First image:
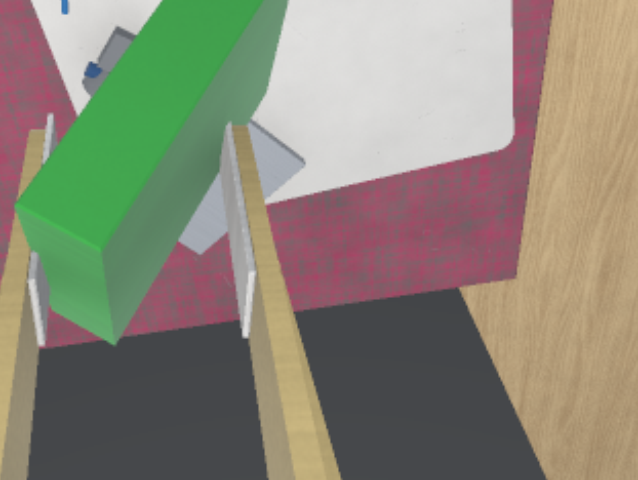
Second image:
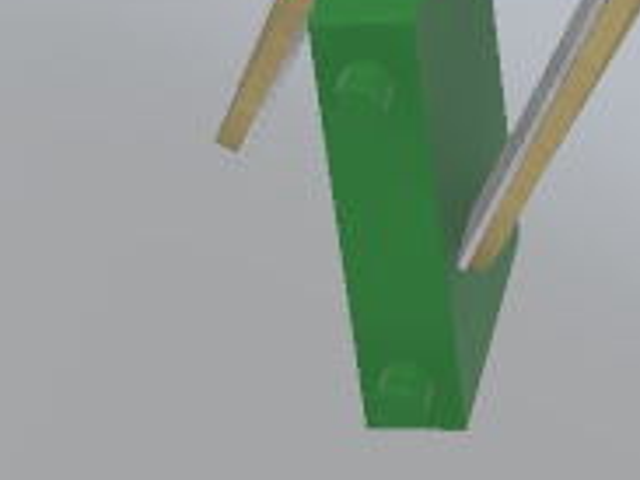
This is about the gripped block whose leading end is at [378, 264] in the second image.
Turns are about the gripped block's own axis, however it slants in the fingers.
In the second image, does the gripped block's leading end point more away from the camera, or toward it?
toward

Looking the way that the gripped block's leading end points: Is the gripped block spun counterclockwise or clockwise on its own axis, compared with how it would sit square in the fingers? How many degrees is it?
clockwise, 32°

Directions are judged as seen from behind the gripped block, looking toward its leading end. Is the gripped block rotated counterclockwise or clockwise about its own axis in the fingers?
clockwise

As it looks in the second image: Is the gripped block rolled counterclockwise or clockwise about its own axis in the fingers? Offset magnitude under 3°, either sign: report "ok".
counterclockwise
